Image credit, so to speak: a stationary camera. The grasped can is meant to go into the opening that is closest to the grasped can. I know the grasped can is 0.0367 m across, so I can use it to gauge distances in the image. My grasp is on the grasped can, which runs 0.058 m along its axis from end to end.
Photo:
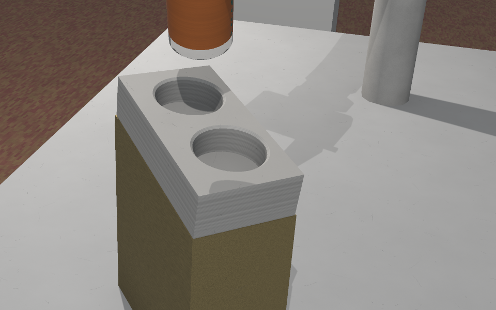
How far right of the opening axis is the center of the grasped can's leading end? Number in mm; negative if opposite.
3.2

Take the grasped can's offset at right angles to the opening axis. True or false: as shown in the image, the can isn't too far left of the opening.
True

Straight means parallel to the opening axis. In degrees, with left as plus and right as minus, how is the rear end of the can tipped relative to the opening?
+6.0°

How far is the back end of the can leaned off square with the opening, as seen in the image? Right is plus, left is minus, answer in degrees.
-6.0°

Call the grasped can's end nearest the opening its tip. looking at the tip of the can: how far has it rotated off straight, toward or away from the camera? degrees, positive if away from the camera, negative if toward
+12.6°

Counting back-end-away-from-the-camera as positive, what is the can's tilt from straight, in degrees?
-12.6 degrees

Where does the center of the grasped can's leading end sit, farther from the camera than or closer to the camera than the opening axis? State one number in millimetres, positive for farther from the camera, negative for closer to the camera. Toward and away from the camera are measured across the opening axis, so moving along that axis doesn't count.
-1.6

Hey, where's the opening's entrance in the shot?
[189, 95]

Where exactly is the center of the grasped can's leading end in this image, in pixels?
[200, 41]

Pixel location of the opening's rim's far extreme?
[191, 78]

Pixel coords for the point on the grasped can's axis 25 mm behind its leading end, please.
[200, 5]

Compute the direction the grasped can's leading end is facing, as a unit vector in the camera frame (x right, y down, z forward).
[-0.03, 0.67, 0.74]

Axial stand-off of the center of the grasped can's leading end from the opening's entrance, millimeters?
37.5 mm

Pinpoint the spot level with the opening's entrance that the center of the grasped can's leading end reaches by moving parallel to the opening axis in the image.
[194, 97]
